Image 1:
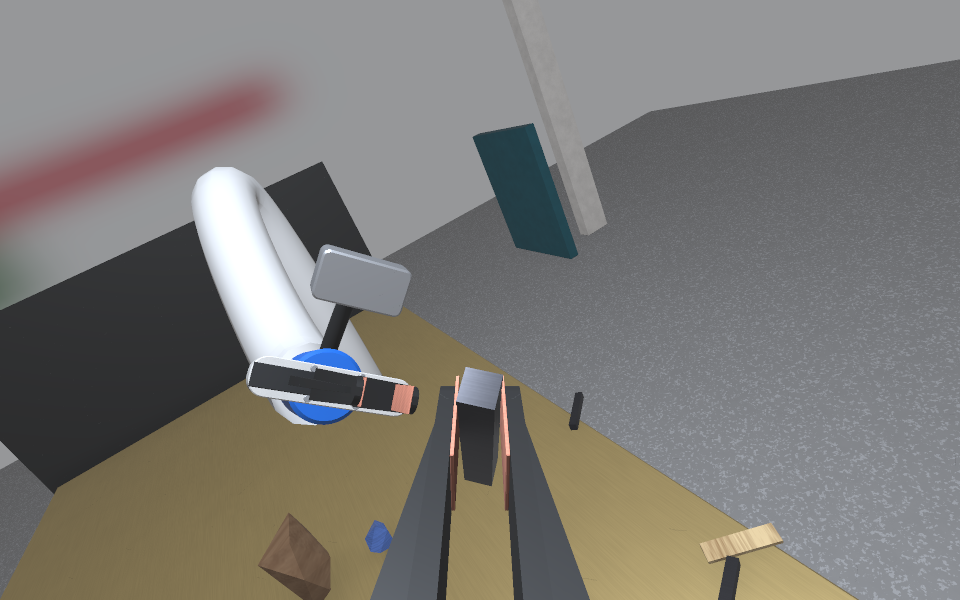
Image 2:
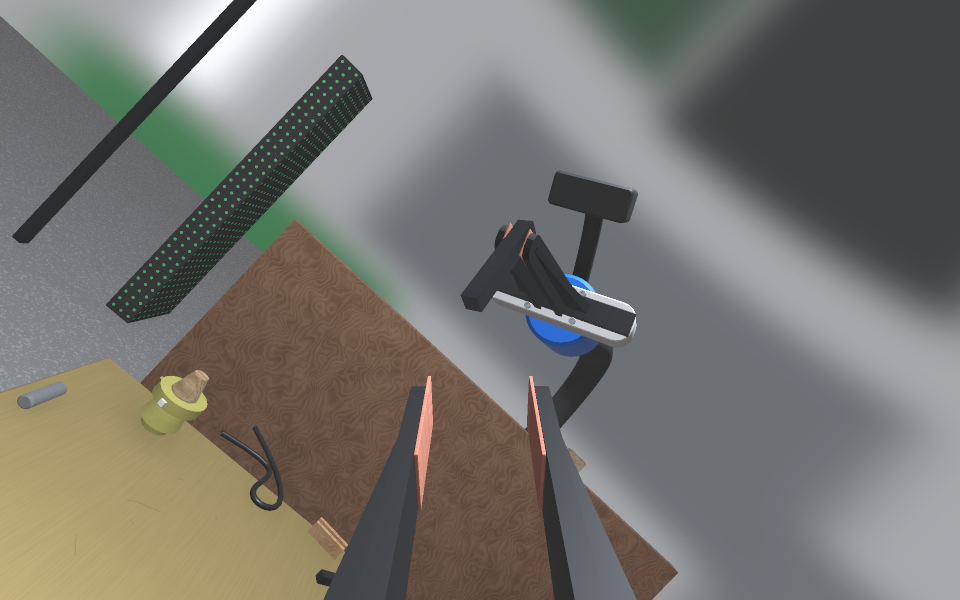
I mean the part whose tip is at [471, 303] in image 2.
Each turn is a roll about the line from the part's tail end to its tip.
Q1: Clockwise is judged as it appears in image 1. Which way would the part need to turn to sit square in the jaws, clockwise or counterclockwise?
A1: Counterclockwise
